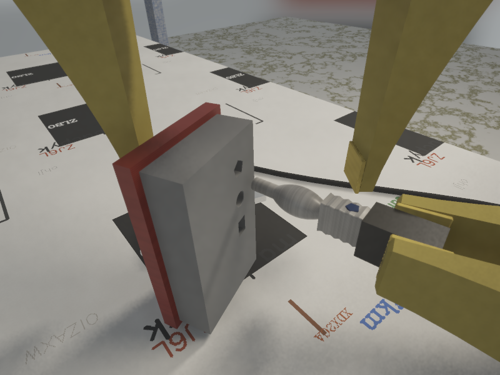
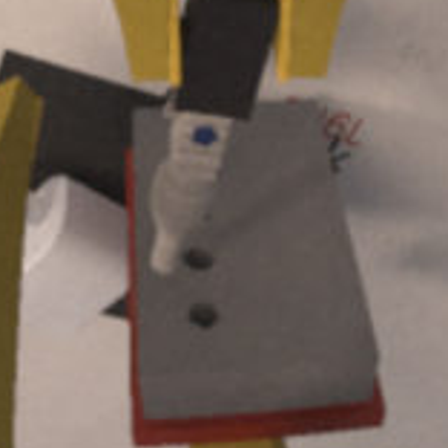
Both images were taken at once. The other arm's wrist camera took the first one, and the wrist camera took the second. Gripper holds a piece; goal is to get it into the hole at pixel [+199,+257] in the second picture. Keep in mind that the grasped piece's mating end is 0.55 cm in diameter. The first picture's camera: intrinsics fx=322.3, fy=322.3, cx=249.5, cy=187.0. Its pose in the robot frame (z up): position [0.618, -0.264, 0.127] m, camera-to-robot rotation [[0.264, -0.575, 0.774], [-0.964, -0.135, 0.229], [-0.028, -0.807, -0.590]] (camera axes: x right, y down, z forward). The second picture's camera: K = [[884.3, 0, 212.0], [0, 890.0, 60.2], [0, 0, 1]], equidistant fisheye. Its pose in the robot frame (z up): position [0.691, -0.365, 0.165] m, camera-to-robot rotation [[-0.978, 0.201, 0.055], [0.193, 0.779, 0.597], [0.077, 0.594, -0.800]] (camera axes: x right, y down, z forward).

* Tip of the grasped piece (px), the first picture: (255, 183)
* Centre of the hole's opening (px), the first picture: (240, 199)
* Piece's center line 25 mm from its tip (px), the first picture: (312, 206)
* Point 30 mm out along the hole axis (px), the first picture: (316, 220)
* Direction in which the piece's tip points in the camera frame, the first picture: [-0.79, -0.33, 0.52]
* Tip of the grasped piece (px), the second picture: (165, 264)
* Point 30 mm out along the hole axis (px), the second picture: (196, 145)
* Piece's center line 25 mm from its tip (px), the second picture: (188, 172)
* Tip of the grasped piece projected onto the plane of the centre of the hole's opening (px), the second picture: (165, 274)
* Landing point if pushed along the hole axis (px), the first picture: (247, 181)
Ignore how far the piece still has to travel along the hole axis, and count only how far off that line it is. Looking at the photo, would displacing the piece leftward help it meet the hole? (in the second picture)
No
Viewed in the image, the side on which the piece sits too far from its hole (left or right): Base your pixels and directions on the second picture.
Left
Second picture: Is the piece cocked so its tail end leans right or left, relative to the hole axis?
Right
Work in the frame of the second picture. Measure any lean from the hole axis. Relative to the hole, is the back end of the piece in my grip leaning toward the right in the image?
Yes
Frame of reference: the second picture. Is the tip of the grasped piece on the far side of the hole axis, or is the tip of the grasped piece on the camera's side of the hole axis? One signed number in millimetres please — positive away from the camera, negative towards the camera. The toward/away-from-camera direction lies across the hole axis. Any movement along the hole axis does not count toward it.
-4
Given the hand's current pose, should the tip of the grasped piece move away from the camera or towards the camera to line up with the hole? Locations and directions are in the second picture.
Away
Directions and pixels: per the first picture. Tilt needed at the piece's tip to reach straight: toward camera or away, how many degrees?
Toward, 9.7°
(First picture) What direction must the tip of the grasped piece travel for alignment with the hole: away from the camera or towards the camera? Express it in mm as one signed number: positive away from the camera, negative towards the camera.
-3
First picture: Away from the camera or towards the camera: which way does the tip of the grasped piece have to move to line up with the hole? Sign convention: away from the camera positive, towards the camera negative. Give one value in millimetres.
-3
